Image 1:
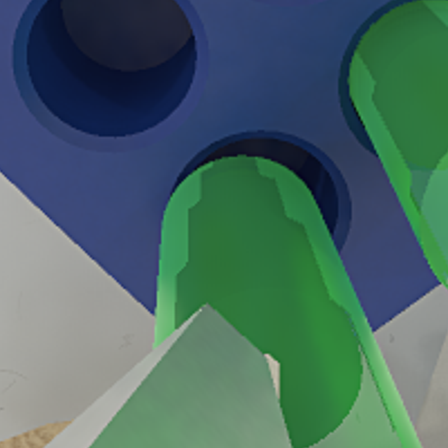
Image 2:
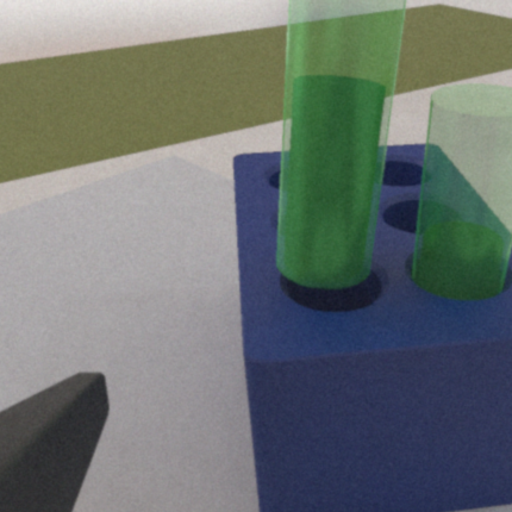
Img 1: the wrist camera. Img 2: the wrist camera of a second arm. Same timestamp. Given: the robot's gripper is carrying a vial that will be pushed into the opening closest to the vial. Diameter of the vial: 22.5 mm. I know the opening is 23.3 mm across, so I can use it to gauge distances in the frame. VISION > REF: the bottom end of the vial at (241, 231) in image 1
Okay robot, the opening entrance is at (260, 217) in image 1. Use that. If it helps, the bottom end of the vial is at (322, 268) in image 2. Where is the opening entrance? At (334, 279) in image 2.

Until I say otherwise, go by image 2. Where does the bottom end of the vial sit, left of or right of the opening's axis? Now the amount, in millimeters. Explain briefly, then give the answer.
Tip at (322, 268), opening at (334, 279)
Gap along the axis ≈ 2.6 mm
Pushed straight in, it lands at (322, 277)
Its miss has a component of 11.5 px left
Scale that way ≈ 4.1 px/mm
Offset = 11.5 / 4.1 = 2.8 mm
So: 2.8 mm left
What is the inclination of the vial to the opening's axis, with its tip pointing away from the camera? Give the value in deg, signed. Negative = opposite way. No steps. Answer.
-5
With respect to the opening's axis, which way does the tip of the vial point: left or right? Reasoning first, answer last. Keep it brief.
Tip at (322, 268)
50 mm back along its center line: (343, 45)
If it were straight, that would be at (323, 49)
The difference has a component of 20.1 px right
At about 5.11 px/mm, that's 20.1 / 5.11 = 3.9 mm
Its rear end leans asin(3.9 / 50) = 4° that way, so its tip points left
So: left
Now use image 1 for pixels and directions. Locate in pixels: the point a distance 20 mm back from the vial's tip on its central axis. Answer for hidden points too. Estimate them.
(250, 286)
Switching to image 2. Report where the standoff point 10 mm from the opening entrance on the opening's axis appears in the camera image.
(334, 243)
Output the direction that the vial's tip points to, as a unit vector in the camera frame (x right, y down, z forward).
[-0.08, 0.86, 0.50]
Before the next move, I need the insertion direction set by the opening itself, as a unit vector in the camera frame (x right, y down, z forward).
[0.00, 0.81, 0.58]
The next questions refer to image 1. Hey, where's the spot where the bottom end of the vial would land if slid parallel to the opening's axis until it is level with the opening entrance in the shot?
(240, 223)
